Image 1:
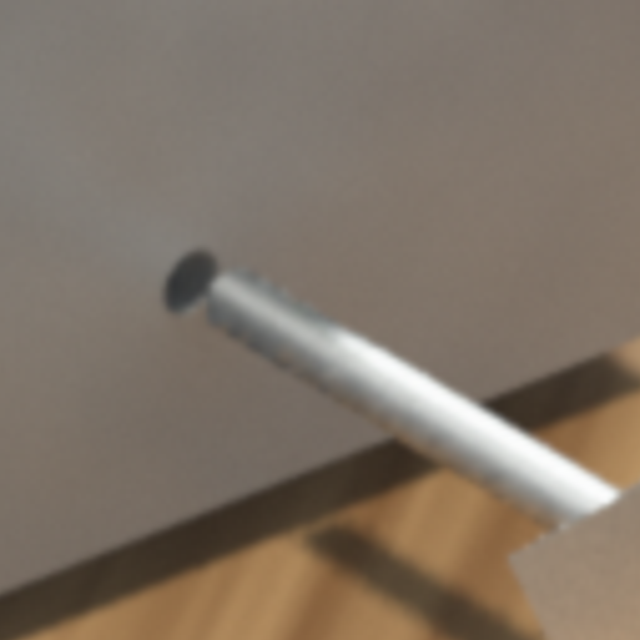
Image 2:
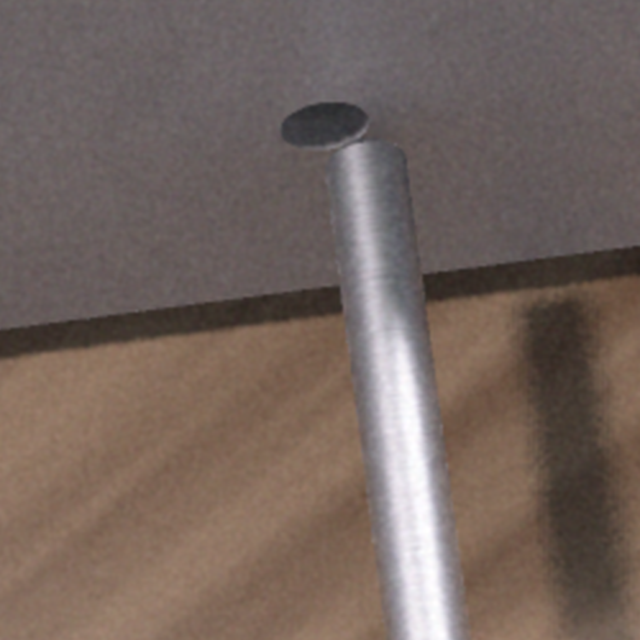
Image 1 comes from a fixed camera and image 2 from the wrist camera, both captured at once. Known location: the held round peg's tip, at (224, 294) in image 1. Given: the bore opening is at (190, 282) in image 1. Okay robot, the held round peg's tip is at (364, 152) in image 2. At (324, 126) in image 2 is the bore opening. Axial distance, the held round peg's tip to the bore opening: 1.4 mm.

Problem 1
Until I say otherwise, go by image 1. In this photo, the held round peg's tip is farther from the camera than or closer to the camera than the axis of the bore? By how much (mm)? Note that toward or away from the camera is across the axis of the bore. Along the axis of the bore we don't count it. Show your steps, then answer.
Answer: Image 1: tip at (224, 294), bore at (190, 282)
Image 2: tip at (364, 152), bore at (324, 126)
Let g be the gap along the axis, d the offset away from image 1's camera, and s the offset downward in image 1
s ≈ -0.5 mm
In image 1 it looks 2.6 mm out along the axis: 0.77 g + 0.63 d = 2.6
In image 2 it looks 2.2 mm across the axis (right is positive): 0.77 d - 0.64 s = 2.2
Solving: g = 1.4 mm, d = 2.4 mm
Answer: Farther, 2.4 mm
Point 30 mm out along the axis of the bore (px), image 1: (466, 448)
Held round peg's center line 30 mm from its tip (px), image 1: (502, 461)
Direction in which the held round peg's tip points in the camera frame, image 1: [-0.56, -0.45, 0.70]
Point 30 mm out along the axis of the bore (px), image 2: (383, 600)
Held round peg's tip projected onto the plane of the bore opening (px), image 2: (361, 131)
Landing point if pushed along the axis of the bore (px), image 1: (211, 286)

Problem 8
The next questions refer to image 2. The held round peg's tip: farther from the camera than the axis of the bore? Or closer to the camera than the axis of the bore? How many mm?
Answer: Farther, 1.2 mm
